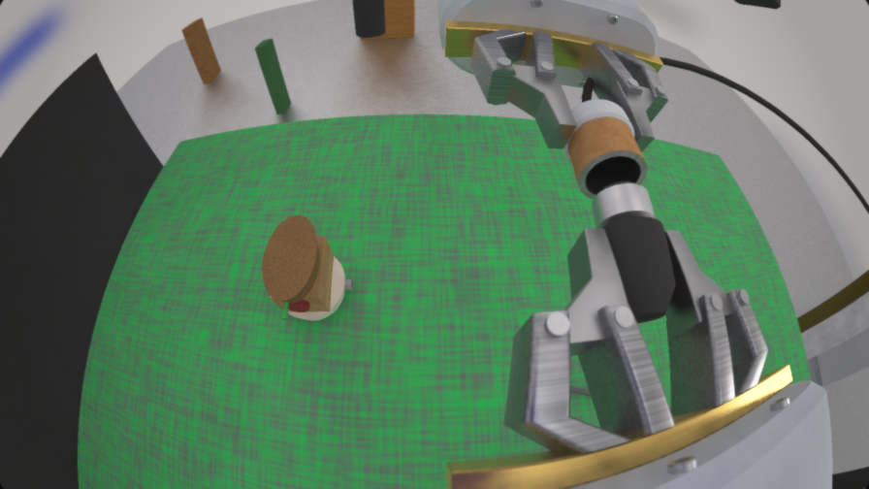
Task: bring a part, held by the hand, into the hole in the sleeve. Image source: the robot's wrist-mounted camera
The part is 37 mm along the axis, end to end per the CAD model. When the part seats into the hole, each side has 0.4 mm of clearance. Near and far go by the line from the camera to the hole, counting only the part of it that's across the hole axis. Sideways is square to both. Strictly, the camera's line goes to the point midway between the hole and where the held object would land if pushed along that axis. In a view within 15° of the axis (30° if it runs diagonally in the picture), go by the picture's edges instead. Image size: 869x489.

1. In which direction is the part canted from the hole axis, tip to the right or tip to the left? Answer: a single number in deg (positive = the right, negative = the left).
4
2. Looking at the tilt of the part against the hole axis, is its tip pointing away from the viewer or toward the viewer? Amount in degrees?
3 degrees toward
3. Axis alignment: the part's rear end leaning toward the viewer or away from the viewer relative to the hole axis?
away
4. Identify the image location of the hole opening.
[613, 177]
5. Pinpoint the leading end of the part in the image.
[618, 193]
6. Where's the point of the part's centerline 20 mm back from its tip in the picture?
[631, 255]
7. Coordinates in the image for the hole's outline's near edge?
[606, 158]
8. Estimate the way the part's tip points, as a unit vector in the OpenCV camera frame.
[0.08, -0.91, 0.42]
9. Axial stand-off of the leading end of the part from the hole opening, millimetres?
6.4 mm
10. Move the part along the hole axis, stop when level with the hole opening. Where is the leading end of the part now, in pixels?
[612, 177]
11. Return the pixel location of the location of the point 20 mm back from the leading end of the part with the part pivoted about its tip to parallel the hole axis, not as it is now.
[636, 253]
